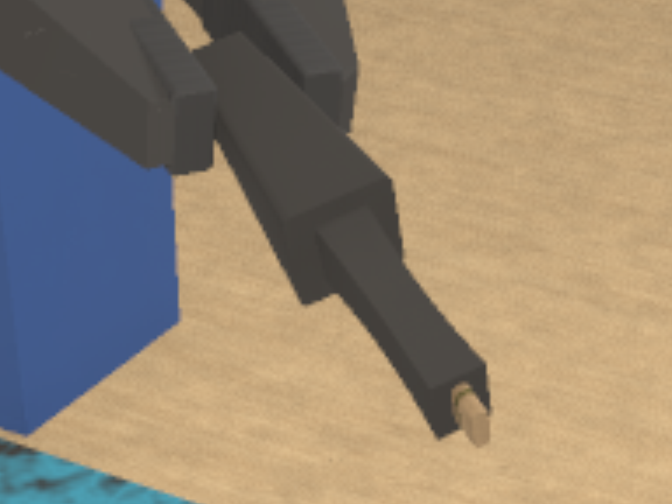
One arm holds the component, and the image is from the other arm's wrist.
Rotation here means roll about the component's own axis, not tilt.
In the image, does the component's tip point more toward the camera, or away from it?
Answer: Toward
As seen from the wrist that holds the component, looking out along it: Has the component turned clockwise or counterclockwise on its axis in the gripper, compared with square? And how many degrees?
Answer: Clockwise, 15.4°
